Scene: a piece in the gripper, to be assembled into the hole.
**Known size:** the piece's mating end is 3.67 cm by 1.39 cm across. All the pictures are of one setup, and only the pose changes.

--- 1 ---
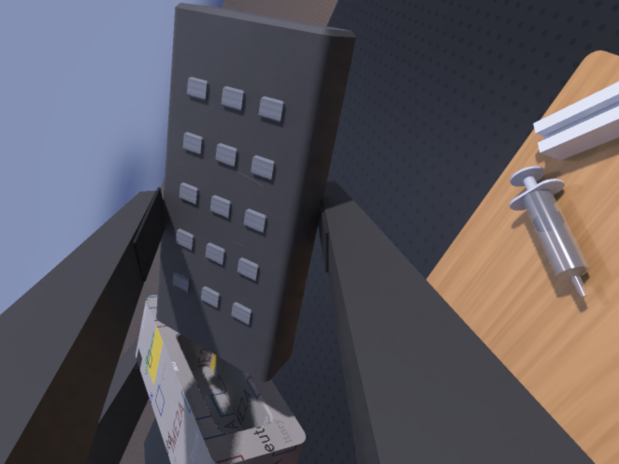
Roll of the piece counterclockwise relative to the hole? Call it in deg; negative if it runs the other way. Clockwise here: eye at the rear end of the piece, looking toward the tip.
31
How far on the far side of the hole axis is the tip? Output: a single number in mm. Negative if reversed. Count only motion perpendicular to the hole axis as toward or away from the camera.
-1.6
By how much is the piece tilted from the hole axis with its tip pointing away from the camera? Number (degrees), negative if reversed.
3
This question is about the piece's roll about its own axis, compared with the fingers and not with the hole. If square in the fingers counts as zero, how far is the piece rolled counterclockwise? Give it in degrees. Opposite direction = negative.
-31
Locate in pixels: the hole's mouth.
(220, 373)
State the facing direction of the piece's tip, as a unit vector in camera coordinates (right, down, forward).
[-0.15, 0.91, 0.38]

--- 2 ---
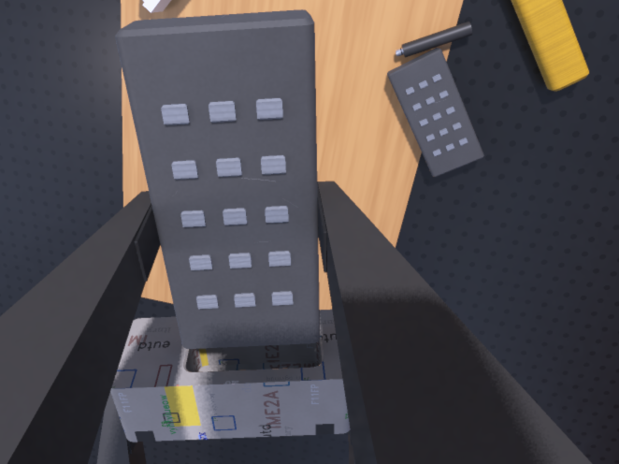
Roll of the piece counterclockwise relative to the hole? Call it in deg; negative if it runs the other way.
0
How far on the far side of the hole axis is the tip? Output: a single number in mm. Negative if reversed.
0.0
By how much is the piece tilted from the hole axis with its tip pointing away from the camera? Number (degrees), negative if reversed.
0
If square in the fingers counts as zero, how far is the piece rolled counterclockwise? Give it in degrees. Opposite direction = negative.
0
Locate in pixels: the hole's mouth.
(253, 347)
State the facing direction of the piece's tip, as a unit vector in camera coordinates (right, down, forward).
[0.06, 0.87, 0.48]

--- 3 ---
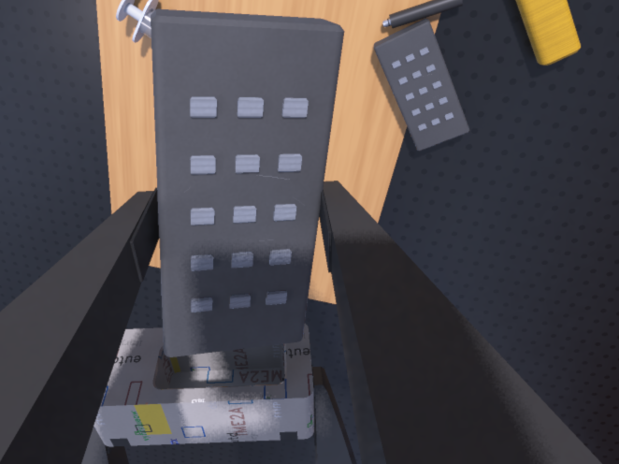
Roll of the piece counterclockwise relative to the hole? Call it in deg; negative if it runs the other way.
13
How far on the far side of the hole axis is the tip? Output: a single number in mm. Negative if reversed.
-2.8
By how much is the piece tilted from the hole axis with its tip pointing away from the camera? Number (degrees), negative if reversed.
-8
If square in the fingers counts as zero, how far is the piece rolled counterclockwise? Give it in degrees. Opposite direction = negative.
13
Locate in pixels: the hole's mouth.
(221, 362)
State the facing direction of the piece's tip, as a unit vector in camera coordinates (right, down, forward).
[-0.08, 0.89, 0.44]

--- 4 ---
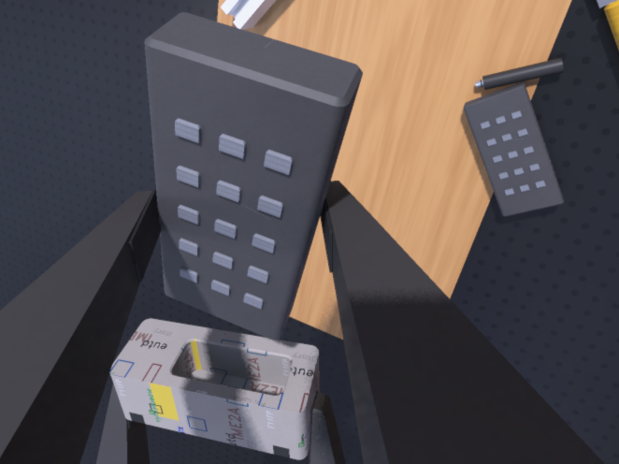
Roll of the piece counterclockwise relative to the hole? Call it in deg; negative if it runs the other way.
-5
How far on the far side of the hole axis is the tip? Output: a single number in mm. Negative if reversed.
0.6
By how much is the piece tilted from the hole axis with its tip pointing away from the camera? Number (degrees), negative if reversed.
18
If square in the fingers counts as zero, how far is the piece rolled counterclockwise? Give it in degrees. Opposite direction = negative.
-22
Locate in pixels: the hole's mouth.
(231, 365)
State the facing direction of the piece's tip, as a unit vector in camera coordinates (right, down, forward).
[-0.13, 0.69, 0.71]

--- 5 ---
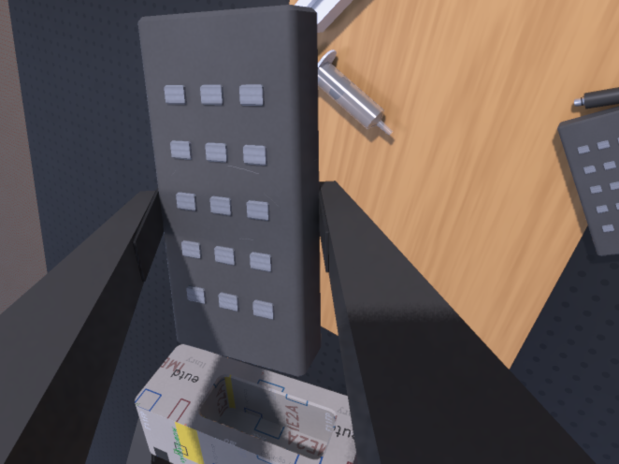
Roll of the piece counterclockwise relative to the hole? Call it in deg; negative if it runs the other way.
0
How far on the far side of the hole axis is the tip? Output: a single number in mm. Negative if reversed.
1.5
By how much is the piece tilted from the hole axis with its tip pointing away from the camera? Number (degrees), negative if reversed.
-10
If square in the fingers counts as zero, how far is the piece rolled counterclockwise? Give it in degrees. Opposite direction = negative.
-25
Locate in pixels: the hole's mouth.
(266, 412)
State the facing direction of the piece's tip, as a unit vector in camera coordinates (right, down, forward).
[0.04, 0.95, 0.31]

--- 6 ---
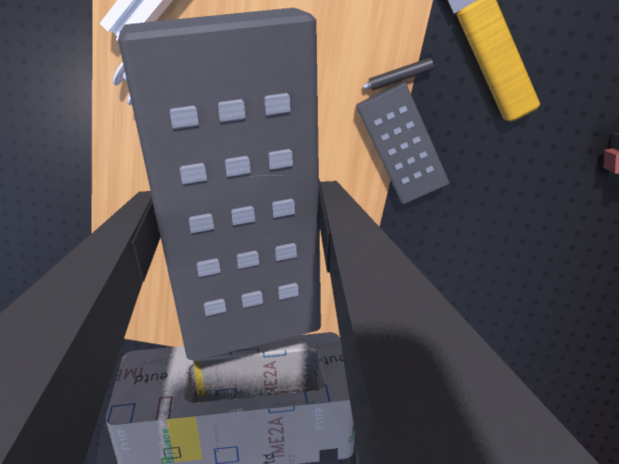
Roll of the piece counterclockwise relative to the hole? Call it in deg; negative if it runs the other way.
9
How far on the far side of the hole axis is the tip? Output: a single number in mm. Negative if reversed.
3.7
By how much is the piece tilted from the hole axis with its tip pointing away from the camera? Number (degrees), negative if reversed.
4
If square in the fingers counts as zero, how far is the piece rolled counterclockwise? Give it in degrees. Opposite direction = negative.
14
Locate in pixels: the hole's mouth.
(254, 373)
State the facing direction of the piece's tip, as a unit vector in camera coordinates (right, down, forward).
[0.06, 0.87, 0.48]
